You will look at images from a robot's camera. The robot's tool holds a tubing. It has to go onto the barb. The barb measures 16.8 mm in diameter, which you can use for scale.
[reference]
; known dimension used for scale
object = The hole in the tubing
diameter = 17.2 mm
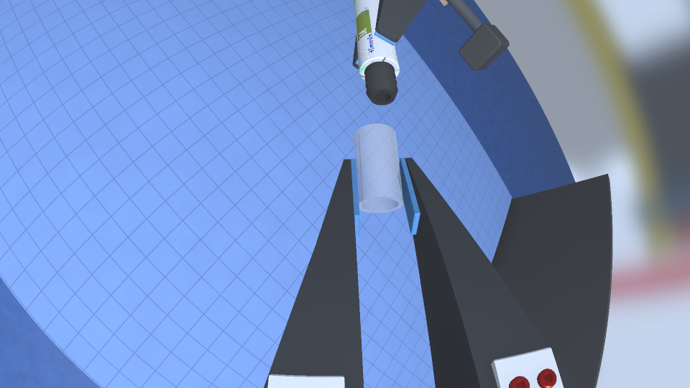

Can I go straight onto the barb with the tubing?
No. Move the tubing 6.1 mm right and 13.9 mm closer to the camera. Then guide it straight on.

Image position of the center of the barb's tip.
(382, 97)

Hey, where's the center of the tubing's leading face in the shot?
(374, 135)

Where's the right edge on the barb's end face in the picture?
(395, 96)

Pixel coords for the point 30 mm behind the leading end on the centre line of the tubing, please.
(379, 187)

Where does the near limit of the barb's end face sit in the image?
(382, 89)

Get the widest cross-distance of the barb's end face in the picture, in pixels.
25 px

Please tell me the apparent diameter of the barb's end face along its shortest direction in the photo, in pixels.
16 px

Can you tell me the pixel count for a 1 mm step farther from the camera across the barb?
1.2

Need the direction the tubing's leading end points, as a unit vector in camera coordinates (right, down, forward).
[-0.02, -0.92, 0.39]

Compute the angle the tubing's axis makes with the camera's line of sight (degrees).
57 degrees

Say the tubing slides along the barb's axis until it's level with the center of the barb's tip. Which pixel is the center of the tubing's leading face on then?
(373, 114)

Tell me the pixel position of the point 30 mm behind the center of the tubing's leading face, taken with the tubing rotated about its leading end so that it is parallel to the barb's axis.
(379, 187)
